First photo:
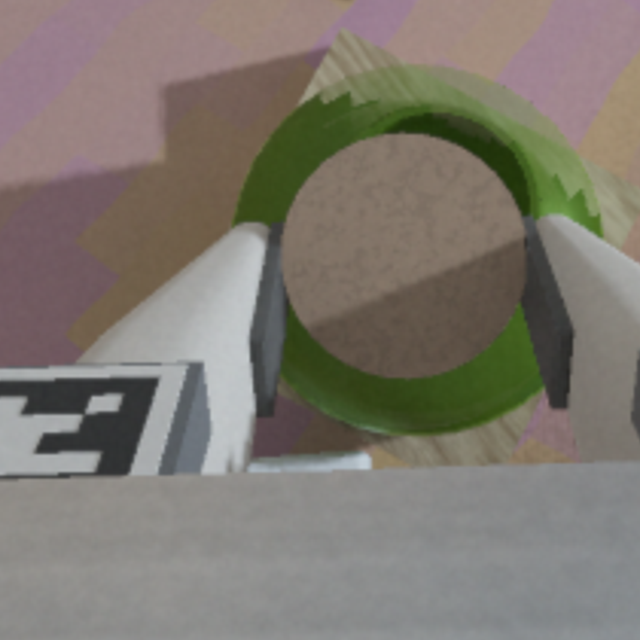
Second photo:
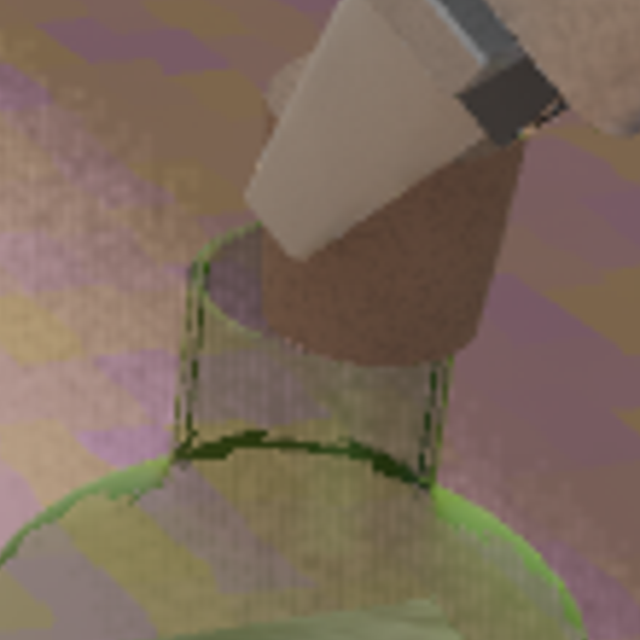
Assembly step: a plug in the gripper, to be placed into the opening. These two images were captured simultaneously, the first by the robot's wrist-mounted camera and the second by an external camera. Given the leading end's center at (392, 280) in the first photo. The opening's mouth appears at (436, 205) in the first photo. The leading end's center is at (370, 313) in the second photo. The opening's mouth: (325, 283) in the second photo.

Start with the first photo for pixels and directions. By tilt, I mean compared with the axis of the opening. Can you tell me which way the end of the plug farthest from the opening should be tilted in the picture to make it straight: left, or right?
Left
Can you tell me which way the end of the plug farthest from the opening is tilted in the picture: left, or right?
Right
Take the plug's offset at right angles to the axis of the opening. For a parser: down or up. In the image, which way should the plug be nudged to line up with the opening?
up
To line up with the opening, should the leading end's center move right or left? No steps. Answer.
Right
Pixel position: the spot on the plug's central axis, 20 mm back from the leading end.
(403, 259)
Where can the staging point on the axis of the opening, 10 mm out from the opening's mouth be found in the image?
(441, 192)
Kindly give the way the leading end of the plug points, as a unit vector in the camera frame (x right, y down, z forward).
[-0.06, 0.09, 0.99]
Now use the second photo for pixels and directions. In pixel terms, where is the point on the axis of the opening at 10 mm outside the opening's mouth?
(335, 200)
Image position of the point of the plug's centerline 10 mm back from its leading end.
(382, 226)
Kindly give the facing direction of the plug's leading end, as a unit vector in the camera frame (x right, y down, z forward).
[0.02, 0.82, 0.58]
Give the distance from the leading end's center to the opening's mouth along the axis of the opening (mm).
3.6 mm
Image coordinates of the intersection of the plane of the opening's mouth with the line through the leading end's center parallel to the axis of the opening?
(366, 343)
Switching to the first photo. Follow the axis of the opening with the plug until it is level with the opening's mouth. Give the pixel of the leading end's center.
(391, 282)
